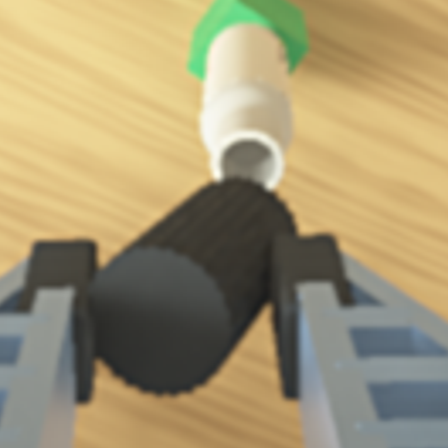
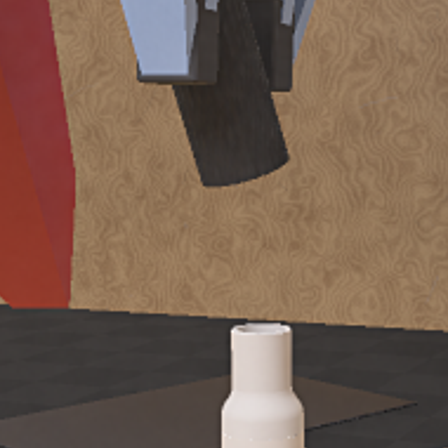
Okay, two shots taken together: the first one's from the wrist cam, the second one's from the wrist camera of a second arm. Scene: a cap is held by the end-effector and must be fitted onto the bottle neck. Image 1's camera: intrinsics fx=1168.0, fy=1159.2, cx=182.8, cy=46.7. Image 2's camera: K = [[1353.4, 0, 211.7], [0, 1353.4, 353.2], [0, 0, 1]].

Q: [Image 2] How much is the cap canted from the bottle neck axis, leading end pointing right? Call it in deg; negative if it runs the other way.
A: 15

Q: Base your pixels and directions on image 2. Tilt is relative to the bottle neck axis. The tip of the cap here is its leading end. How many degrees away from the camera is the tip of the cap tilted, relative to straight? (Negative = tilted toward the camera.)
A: 10°

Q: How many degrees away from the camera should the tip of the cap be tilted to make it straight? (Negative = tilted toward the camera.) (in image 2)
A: -10°

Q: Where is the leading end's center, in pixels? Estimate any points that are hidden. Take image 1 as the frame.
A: (238, 237)

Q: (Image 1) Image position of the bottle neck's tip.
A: (248, 164)

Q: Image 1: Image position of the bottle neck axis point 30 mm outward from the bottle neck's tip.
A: (248, 260)

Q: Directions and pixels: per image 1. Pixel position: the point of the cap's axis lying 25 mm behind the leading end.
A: (171, 307)

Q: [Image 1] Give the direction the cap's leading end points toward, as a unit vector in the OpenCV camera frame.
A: [0.32, -0.13, 0.94]

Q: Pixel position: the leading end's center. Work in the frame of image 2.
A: (245, 171)

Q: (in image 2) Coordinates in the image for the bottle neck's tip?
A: (260, 328)

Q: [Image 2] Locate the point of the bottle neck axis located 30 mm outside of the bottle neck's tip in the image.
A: (257, 152)

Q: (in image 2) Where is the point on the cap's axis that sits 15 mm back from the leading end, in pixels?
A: (220, 85)

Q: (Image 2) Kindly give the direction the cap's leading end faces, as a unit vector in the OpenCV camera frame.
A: [0.29, 0.90, 0.33]

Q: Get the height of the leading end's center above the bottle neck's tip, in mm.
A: 27.0 mm

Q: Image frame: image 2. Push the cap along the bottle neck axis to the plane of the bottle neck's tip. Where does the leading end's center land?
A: (249, 329)

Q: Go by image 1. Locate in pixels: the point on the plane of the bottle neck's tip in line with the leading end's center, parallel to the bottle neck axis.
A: (239, 154)

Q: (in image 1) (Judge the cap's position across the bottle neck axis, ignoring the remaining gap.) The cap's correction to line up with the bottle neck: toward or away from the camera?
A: Away

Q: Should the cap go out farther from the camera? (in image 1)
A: Yes
